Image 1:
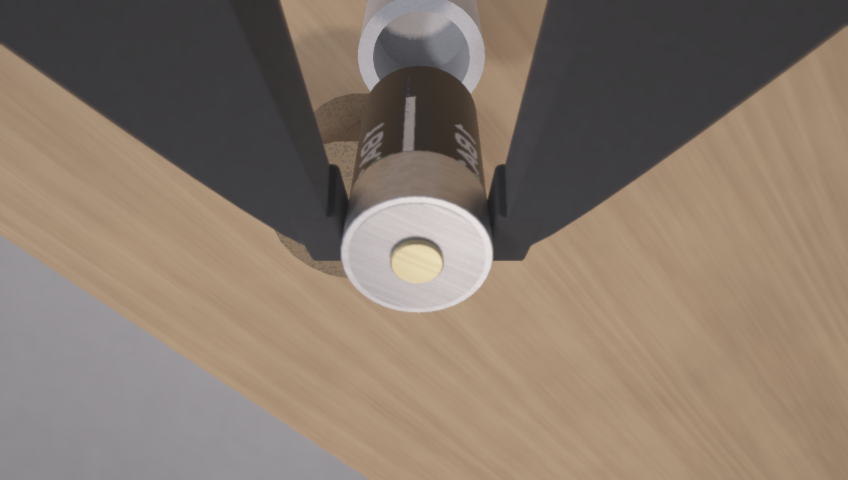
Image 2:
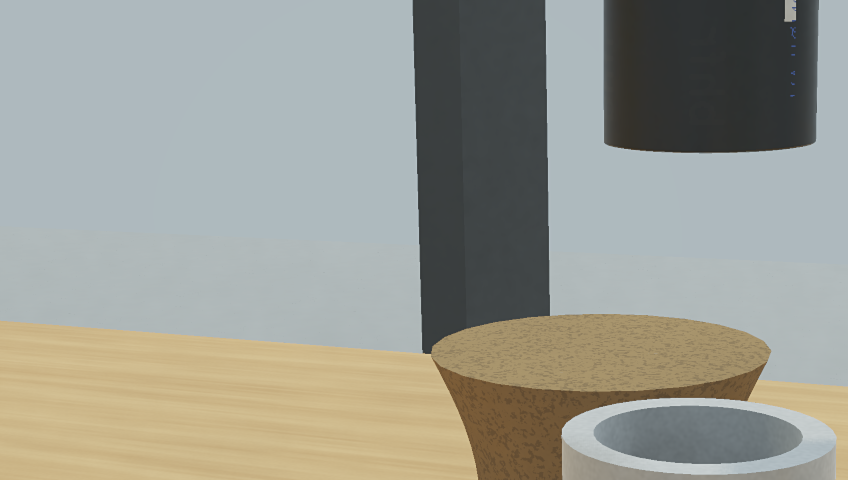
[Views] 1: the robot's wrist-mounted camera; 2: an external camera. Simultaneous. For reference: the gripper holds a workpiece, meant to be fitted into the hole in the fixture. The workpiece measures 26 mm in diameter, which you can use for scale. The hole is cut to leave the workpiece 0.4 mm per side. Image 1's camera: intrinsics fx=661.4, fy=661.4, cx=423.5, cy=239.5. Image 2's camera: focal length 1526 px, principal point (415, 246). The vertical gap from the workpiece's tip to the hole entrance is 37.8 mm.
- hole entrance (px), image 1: (421, 59)
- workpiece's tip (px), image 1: (420, 118)
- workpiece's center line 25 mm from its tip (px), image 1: (418, 178)
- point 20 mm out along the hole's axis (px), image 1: (421, 91)
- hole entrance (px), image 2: (696, 432)
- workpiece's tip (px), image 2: (708, 143)
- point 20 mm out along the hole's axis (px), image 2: (697, 281)
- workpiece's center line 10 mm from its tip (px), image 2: (709, 63)
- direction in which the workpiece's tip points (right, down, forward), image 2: [0.02, 0.99, 0.16]
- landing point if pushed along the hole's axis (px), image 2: (707, 436)
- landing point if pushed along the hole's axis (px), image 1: (420, 52)
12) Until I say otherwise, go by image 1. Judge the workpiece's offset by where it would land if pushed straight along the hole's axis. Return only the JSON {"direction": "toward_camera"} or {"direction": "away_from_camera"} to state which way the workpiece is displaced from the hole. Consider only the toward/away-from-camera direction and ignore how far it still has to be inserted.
{"direction": "toward_camera"}
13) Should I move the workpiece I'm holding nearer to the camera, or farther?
I should move it farther.
